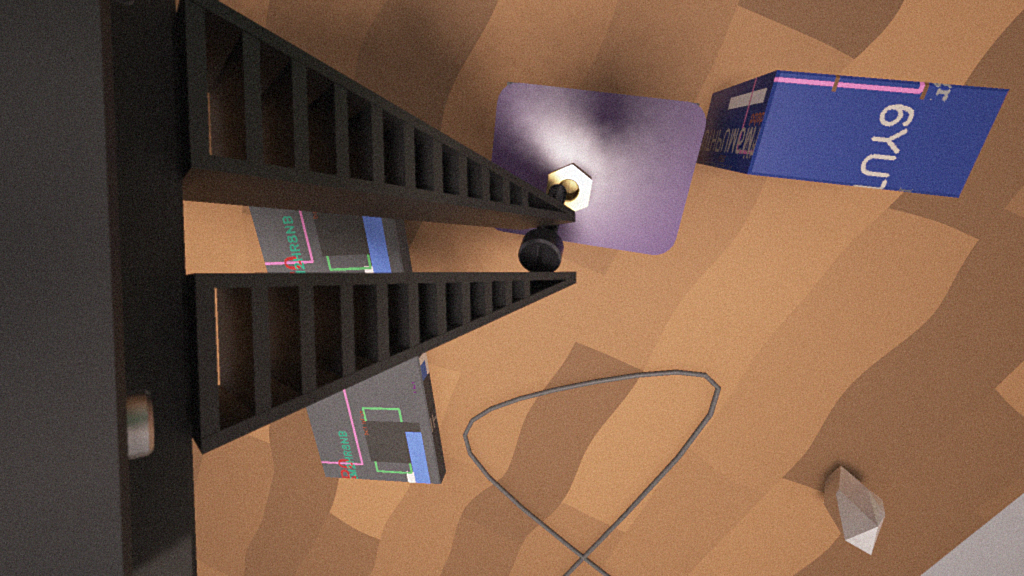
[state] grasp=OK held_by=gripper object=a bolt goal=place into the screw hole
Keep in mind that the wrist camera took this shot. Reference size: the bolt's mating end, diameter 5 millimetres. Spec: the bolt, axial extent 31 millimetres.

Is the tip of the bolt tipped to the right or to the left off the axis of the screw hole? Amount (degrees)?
3° right
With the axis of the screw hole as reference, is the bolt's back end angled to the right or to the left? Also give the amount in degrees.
3° left
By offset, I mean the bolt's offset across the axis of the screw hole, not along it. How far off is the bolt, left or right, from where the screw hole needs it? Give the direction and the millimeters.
3 mm left
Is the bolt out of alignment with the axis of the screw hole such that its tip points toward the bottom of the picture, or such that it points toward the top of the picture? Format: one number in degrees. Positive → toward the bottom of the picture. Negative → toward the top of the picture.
-20
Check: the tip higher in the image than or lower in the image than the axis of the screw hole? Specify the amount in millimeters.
0 mm
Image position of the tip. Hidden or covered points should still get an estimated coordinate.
[557, 191]
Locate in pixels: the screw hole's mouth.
[568, 190]
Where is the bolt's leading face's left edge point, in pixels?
[549, 191]
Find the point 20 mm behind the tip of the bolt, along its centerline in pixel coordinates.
[546, 231]
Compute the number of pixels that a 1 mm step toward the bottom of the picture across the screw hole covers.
3.8
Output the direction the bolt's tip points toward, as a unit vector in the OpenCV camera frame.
[0.21, -0.63, 0.74]
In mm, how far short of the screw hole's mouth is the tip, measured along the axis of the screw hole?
Unclear when looking along the axis: about 0 to 4 mm. A look from the side would settle it.
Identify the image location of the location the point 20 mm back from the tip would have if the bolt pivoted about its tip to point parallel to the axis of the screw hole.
[552, 202]
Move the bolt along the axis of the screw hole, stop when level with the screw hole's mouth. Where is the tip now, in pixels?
[558, 191]
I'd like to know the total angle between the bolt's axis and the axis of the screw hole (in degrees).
21
